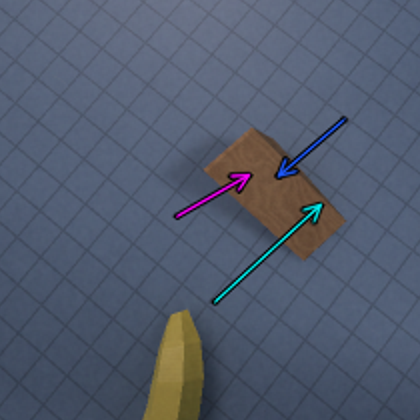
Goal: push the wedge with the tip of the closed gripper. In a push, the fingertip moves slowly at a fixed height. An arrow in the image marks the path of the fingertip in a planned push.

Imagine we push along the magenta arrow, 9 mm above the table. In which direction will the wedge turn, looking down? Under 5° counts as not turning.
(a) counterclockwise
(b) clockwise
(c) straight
b
